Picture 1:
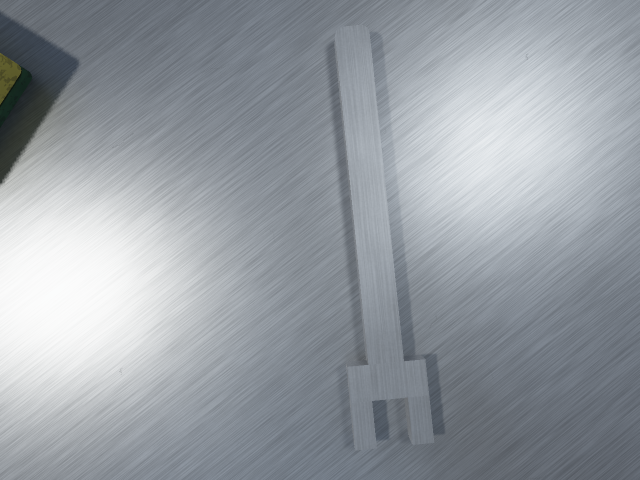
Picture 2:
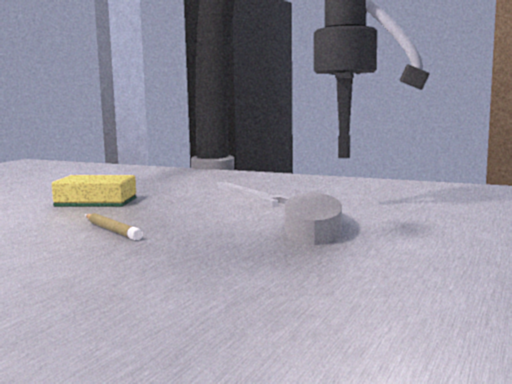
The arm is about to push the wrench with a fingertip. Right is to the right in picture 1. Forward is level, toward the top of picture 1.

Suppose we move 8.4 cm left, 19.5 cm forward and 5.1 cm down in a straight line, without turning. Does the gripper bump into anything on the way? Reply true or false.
false
